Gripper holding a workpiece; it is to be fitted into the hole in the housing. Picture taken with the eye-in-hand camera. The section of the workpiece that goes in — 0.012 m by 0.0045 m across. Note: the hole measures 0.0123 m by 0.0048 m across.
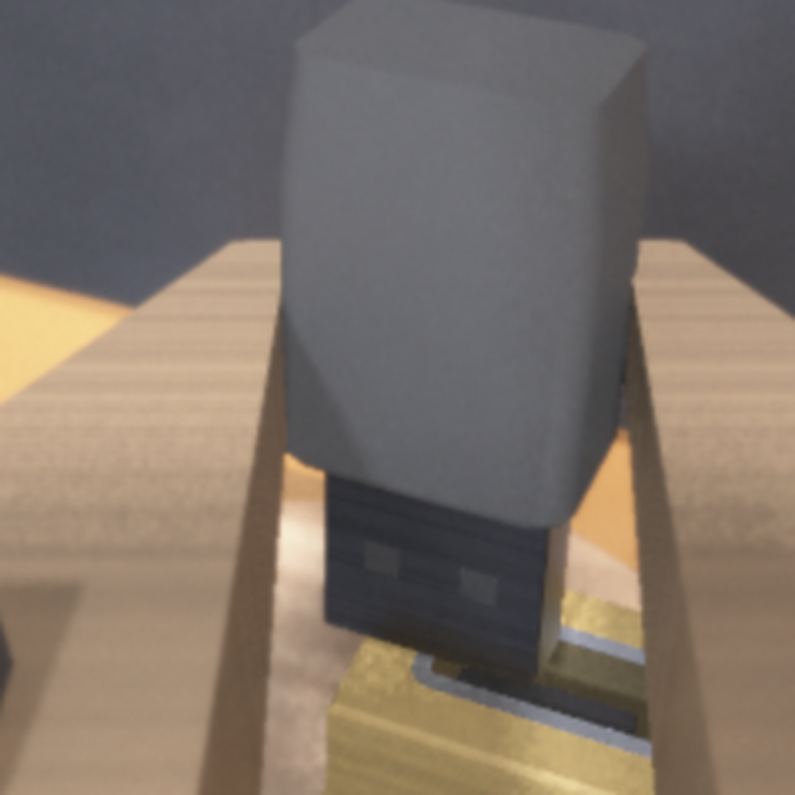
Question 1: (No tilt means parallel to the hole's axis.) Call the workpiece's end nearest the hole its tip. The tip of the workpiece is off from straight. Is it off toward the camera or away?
toward
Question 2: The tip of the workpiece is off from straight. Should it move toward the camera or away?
away
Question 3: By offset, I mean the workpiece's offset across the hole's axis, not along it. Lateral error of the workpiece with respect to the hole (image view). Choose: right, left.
Left
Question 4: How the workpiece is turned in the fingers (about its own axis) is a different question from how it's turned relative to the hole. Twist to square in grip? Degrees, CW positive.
-21°
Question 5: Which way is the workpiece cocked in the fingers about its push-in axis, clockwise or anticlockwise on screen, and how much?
clockwise, 21°
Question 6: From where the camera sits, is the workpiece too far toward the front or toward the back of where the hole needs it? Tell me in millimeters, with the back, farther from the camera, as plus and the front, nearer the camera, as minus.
+1.4 mm
